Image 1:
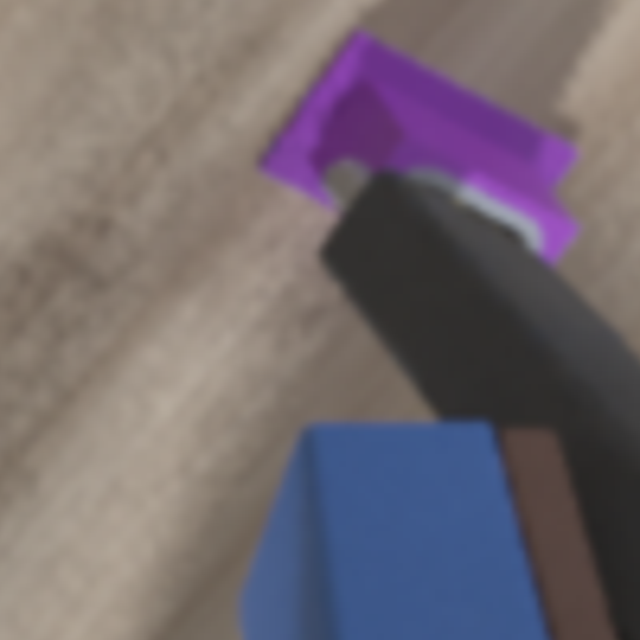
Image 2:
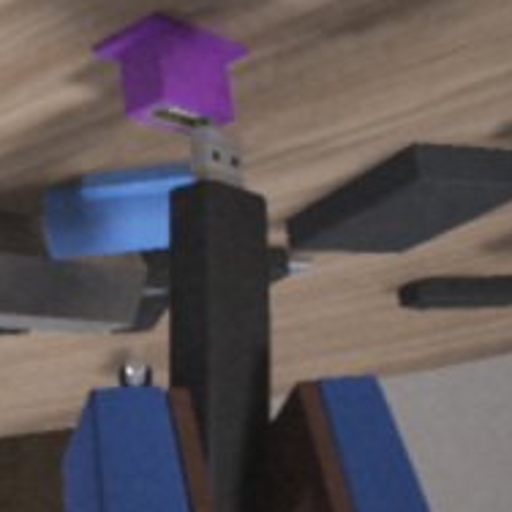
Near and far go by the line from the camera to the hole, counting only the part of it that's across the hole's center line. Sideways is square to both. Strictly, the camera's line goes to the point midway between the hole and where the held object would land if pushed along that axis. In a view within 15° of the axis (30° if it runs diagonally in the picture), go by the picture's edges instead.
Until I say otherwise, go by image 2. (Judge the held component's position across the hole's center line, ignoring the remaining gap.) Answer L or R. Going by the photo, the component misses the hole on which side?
R

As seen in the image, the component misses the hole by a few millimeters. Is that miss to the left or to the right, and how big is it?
To the right, 3.8 mm

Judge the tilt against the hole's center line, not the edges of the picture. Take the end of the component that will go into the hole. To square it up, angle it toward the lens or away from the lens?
Away from the lens

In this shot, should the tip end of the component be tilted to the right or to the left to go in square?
It should be tilted to the left.

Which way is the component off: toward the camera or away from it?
Away from the camera, 3.6 mm.

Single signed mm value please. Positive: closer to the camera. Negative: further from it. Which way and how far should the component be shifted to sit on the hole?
3.6

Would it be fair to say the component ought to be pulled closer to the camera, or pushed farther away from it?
pulled
